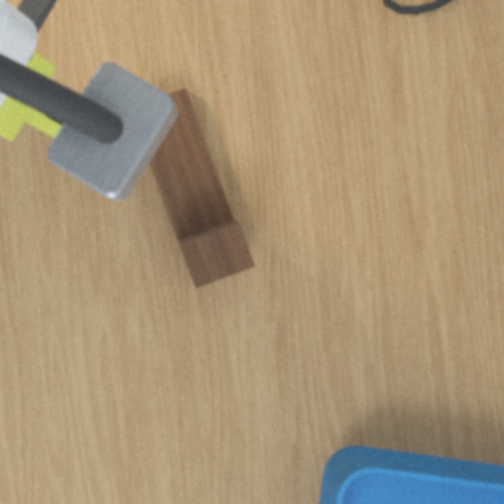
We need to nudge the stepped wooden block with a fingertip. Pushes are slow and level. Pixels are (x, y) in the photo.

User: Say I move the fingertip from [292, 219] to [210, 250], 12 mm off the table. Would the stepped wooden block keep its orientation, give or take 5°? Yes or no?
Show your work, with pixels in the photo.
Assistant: In the photo, it goes mostly left.
The center of mass is at [198, 209].
The push's line passes below the center of mass.
Pushing left, below the center of mass, turns it clockwise.
Answer: No
